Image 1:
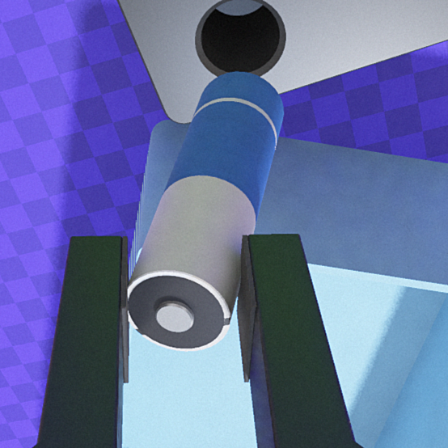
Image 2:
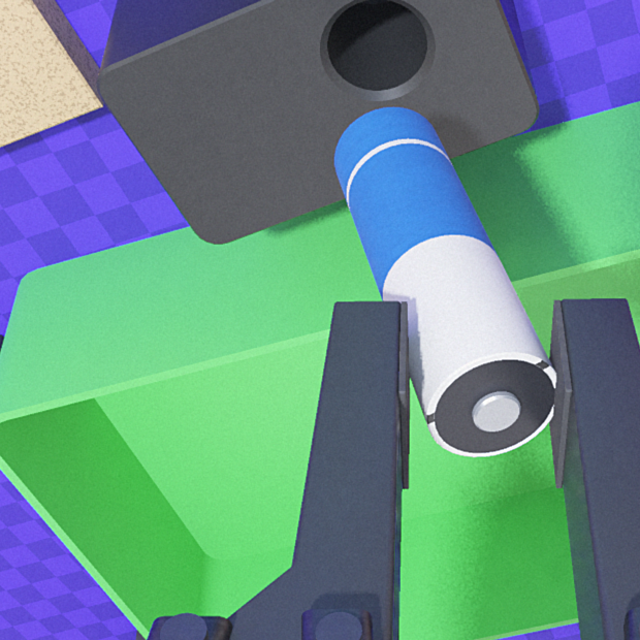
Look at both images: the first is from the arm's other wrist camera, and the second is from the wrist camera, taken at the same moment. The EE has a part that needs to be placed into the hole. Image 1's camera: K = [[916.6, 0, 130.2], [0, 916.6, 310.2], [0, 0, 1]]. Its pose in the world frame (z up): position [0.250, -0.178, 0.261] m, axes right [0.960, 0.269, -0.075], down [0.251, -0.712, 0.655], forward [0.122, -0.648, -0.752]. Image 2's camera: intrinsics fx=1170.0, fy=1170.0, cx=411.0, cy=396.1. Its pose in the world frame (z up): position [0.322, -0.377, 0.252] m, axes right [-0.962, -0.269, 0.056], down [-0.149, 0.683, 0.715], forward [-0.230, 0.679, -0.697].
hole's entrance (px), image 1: (240, 40)
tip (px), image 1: (241, 109)
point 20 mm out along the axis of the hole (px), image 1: (241, 78)
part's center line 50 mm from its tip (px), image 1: (193, 256)
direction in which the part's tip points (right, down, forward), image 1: [0.25, -0.67, 0.69]
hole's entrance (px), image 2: (377, 50)
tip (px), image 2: (386, 154)
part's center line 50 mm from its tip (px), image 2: (464, 337)
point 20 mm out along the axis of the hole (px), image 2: (381, 107)
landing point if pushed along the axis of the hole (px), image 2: (379, 51)
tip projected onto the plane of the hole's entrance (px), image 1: (239, 39)

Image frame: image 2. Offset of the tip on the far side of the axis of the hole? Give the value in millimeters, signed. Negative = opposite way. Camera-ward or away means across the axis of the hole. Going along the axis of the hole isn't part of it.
0.2

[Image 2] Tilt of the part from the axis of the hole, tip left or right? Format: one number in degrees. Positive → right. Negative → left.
-10

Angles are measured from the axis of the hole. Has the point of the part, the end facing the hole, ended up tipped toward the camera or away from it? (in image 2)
Away from it
